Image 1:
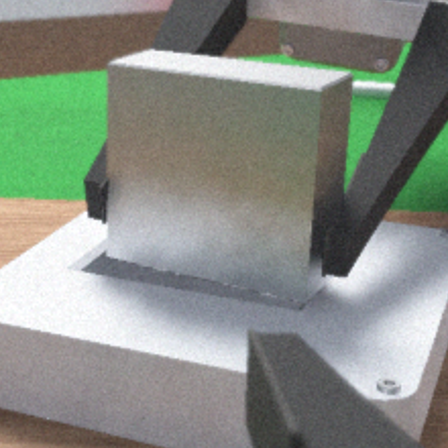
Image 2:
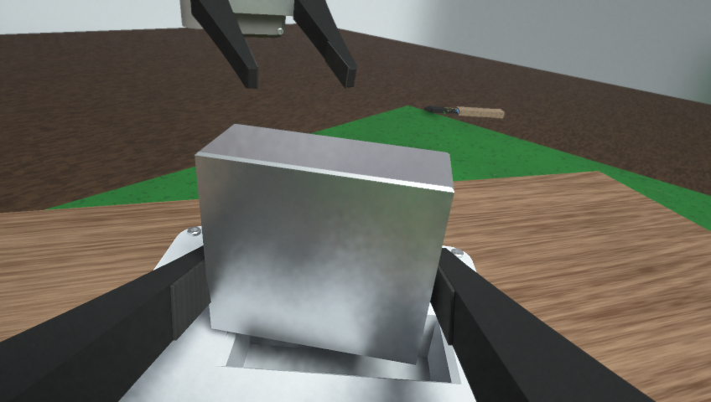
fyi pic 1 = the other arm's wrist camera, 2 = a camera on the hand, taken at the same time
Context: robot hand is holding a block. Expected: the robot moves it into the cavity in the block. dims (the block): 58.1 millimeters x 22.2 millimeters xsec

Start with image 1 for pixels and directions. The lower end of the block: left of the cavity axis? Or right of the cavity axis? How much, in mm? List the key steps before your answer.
Leading end at (219, 267), cavity at (197, 269)
Gap along the axis ≈ 2.6 mm
Pushed straight in, it lands at (219, 275)
Its miss has a component of 21.7 px right
Scale that way ≈ 3.67 px/mm
Offset = 21.7 / 3.67 = 5.9 mm
So: right, 5.9 mm
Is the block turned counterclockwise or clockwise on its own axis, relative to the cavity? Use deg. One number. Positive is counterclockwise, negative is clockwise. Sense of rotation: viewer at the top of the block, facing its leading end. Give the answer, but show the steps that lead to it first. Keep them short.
Across its leading end, its midline runs from (129, 246) to (319, 289)
Matched to the cavity, that would run from (123, 250) to (323, 284)
So it's rolled about 7° clockwise
So: -7
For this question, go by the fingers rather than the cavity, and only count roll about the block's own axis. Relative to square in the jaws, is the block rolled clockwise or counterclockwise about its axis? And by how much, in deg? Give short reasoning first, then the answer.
Across its leading end, its midline runs from (129, 246) to (319, 289)
Square in the fingers, that would run from (123, 251) to (323, 284)
So it's rolled about 7° clockwise
So: clockwise, 7°
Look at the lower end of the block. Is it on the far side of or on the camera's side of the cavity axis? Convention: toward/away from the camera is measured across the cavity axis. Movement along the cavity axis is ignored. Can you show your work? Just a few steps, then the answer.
Image 1: leading end at (219, 267), cavity at (197, 269)
Image 2: leading end at (320, 320), cavity at (342, 333)
Let g be the gap along the axis, d the offset away from image 1's camera, and s the offset to the right in image 1
s ≈ 5.9 mm
In image 1 it looks 0.8 mm out along the axis: 0.93 g + 0.38 d = 0.8
In image 2 it looks 3.1 mm out along the axis: 0.7 g - 0.67 d - 0.25 s = 3.1
Solving: g = 2.6 mm, d = -4.2 mm
So: camera's side
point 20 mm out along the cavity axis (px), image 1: (200, 200)
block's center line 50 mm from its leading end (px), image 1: (227, 84)
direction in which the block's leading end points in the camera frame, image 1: [-0.01, 0.94, 0.34]
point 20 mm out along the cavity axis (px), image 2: (347, 280)
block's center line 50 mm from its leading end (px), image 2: (330, 168)
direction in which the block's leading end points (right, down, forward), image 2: [-0.09, 0.88, 0.47]
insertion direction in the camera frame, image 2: [-0.09, 0.88, 0.47]
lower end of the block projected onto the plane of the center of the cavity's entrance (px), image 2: (319, 326)
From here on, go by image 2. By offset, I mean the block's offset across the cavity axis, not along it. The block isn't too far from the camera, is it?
Yes, it is.
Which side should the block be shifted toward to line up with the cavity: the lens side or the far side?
the lens side
